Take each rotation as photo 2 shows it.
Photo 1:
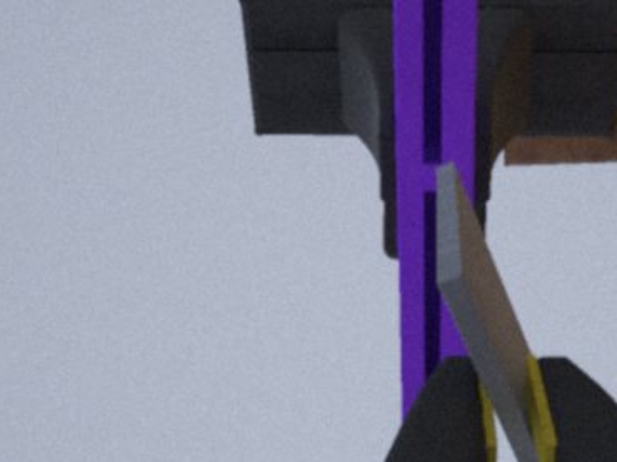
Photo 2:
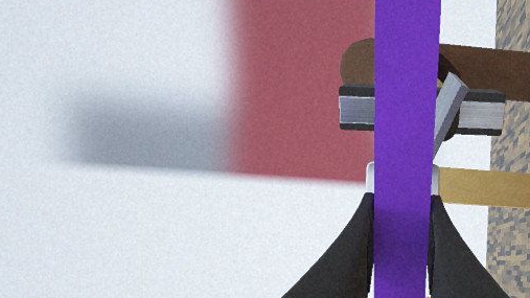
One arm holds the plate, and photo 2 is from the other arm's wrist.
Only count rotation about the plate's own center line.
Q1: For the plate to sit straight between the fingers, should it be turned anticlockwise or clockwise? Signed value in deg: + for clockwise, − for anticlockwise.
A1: -23
